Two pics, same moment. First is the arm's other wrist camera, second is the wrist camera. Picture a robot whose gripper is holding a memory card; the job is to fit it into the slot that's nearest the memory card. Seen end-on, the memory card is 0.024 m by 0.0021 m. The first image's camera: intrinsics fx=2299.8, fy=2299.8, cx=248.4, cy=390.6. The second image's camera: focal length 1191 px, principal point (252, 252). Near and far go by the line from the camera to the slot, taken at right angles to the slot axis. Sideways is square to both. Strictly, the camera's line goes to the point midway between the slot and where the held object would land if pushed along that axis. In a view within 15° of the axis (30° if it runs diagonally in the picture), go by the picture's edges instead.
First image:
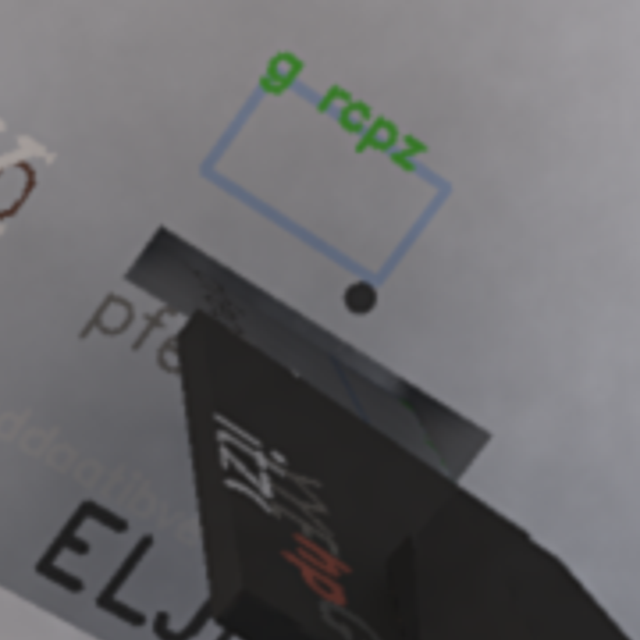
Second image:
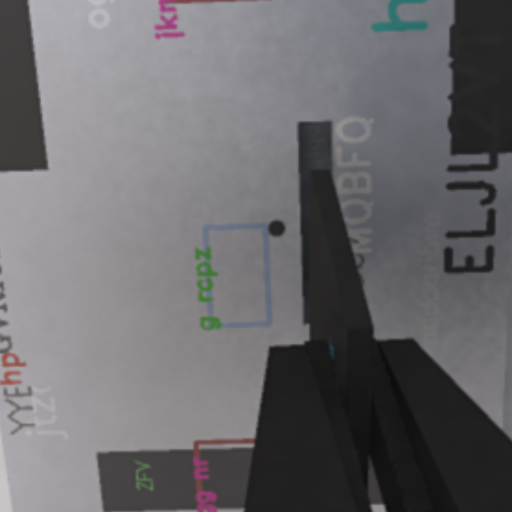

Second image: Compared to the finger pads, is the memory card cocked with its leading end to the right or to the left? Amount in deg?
2° right
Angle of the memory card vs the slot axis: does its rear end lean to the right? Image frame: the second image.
Yes
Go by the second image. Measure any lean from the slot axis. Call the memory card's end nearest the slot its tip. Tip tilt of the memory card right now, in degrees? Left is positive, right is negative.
+3°
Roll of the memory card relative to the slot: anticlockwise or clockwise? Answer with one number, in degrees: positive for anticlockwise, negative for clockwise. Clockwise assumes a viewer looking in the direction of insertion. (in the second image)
-1
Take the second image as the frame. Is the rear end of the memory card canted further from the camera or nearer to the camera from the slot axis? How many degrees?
4° further
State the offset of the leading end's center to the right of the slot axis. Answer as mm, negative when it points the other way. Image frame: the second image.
0
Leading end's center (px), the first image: (356, 435)
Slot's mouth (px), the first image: (313, 358)
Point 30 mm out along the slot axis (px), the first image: (431, 587)
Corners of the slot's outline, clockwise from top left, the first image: (160, 224), (493, 435), (456, 483), (122, 277)
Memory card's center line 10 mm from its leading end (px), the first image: (379, 516)
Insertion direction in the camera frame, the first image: [-0.17, -0.39, 0.91]
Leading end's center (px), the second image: (319, 270)
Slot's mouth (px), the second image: (317, 226)
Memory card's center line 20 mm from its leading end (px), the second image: (340, 371)
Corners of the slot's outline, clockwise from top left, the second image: (297, 122), (332, 120), (335, 323), (303, 324)
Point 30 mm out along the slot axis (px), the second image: (328, 348)
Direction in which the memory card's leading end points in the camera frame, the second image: [-0.05, -0.46, 0.89]
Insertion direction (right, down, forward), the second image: [0.01, -0.40, 0.91]
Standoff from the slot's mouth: 12 mm
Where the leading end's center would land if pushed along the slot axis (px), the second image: (315, 227)
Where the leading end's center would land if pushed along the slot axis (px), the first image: (314, 355)
